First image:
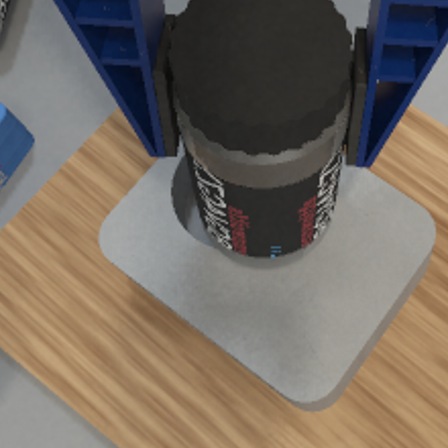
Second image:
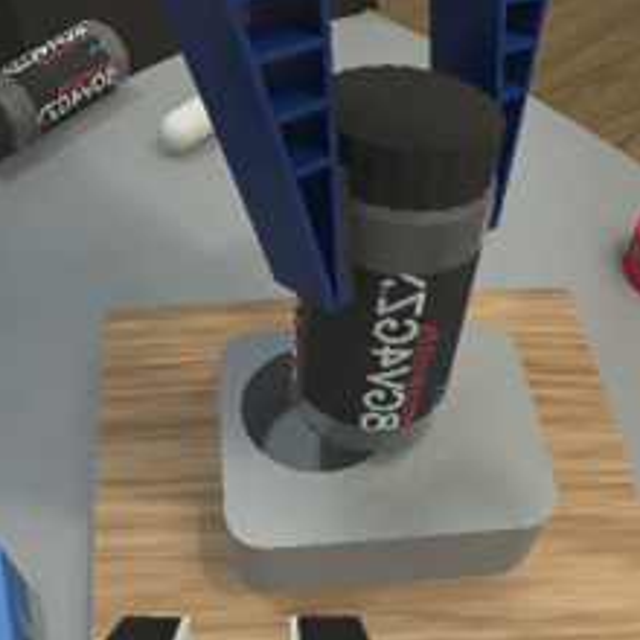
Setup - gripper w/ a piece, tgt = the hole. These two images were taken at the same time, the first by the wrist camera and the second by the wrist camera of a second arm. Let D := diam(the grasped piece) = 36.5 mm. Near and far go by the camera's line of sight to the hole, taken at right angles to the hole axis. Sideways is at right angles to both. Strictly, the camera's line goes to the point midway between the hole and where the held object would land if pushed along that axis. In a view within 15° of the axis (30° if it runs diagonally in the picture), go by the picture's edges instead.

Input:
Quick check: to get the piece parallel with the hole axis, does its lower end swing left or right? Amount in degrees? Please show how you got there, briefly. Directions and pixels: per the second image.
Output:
Lower end at (365, 397)
50 mm back along its center line: (391, 230)
If it were straight, that would be at (385, 249)
The difference has a component of 5.0 px right
At about 5.12 px/mm, that's 5.0 / 5.12 = 1.0 mm
Its upper end leans asin(1.0 / 50) = 1° that way, so its lower end points left
=> right, 1°

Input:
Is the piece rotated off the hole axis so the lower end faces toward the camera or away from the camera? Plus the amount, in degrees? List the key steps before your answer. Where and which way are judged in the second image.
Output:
If it were straight, the piece would be seen about 36° from end-on
It's seen about 43° from end-on
Its upper end leans 43 - 36 = 7° away from the camera, so its lower end points toward the camera
=> toward, 7°

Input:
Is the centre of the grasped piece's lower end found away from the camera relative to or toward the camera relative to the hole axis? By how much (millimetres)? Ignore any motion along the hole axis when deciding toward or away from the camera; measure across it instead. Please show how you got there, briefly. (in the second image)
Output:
The second image: lower end at (365, 397), hole at (317, 406)
The first image: lower end at (267, 206), hole at (238, 185)
Let g be the gap along the axis, d the offset away from the second image's camera, and s the offset to the right in the second image
s ≈ 11.6 mm
In the second image it looks 2.8 mm out along the axis: 0.57 g + 0.82 d - 0.04 s = 2.8
In the first image it looks 5.0 mm across the axis (right is positive): 0.95 d + 0.31 s = 5.0
Solving: g = 3.6 mm, d = 1.5 mm
=> away, 1.5 mm

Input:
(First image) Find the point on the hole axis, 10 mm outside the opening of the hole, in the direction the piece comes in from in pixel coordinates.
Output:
(232, 173)

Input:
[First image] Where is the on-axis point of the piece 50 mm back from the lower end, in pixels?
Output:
(264, 118)

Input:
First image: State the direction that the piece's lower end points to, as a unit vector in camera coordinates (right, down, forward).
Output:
[-0.12, 0.48, 0.87]

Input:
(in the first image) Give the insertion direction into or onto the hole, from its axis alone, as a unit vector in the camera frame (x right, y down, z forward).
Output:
[-0.02, 0.42, 0.91]

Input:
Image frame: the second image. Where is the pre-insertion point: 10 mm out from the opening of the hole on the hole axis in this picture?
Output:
(318, 382)

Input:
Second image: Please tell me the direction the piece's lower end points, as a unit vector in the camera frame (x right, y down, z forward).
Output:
[-0.04, 0.57, 0.82]

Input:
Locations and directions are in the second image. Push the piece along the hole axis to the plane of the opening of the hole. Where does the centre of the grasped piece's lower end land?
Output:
(364, 405)

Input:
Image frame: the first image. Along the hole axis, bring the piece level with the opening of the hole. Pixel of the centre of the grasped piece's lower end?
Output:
(269, 210)

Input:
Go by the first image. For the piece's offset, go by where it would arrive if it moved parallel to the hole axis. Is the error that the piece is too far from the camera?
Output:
No

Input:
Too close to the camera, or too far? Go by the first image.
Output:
Too close.

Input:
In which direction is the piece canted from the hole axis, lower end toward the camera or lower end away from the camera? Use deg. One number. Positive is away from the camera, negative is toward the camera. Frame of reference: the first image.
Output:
-1

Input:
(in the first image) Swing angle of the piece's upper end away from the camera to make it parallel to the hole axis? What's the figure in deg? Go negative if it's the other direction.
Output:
-1
